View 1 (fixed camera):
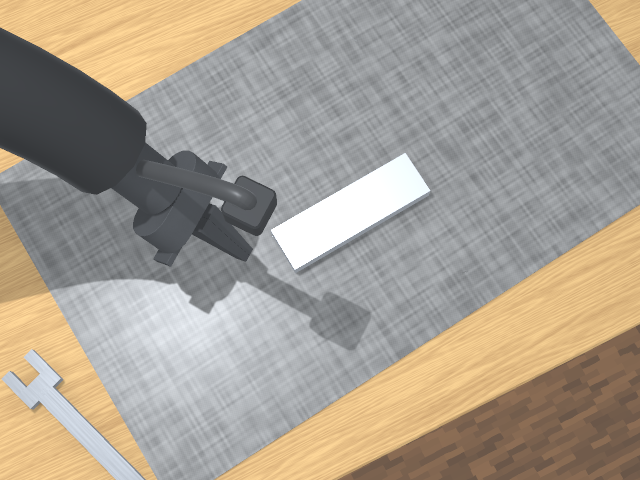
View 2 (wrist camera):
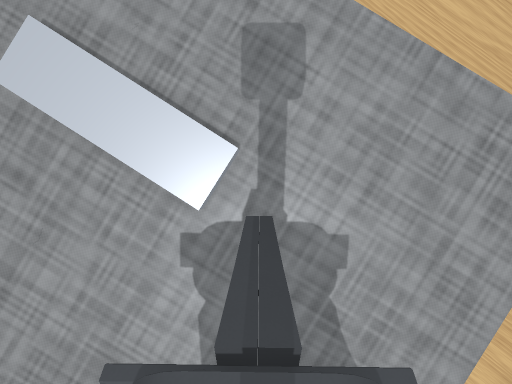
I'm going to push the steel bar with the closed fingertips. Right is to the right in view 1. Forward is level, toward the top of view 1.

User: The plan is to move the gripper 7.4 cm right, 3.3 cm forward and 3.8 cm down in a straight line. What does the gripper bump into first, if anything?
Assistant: The steel bar
